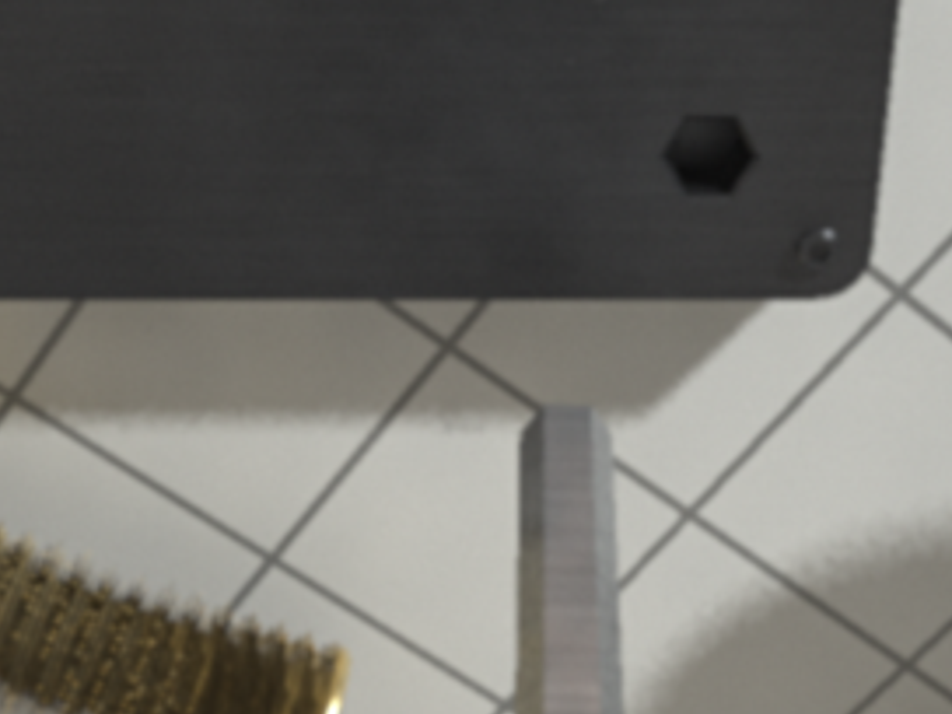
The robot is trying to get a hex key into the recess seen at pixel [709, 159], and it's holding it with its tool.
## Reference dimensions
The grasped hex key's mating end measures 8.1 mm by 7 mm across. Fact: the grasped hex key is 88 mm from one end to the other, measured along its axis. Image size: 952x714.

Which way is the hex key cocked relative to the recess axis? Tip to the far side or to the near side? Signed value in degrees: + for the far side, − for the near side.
-18.0

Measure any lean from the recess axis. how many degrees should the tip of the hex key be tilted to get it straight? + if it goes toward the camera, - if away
-18.0°

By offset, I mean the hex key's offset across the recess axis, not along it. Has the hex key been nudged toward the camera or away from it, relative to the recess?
Away from it

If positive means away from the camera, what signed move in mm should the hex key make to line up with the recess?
-14.0 mm

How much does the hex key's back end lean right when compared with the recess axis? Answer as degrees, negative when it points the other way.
-4.4

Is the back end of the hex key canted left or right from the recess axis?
Left
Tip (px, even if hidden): (565, 429)
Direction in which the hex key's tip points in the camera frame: [0.02, -0.72, 0.70]
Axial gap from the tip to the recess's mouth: 22.2 mm
